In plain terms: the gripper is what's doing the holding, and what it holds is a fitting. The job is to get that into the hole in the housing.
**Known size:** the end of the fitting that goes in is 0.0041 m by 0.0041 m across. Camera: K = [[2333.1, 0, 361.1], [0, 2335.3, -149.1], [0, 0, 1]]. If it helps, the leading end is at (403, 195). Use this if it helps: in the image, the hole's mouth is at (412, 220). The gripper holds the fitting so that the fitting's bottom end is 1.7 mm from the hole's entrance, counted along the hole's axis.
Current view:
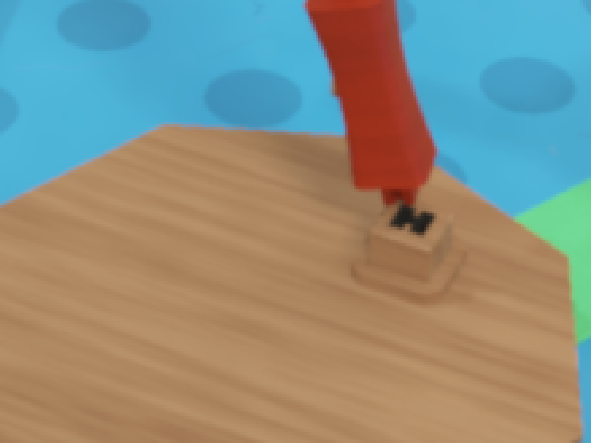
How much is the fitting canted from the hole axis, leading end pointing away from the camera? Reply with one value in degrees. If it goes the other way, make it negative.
-1
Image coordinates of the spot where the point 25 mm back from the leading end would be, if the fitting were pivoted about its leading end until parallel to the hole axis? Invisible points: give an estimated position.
(416, 34)
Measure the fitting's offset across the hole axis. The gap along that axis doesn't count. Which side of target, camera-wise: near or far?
Far.
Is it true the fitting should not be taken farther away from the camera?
Yes
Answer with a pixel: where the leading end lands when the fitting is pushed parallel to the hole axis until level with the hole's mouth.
(402, 206)
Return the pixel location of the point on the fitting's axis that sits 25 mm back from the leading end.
(360, 33)
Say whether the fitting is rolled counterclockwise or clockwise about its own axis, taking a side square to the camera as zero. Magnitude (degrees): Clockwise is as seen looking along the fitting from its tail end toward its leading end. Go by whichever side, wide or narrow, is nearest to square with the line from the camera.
Can't tell exactly from this view: probably between 34 degrees clockwise and 3 degrees clockwise. A closer look or another angle would help.
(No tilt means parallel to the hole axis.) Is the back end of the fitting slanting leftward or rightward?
It slants leftward.
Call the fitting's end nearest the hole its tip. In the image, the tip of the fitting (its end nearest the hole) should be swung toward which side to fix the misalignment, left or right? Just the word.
left
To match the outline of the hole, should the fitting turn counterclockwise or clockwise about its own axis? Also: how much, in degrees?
Hard to tell from this view: somewhere between 27 degrees clockwise and 4 degrees counterclockwise. A closer look or another angle would help.
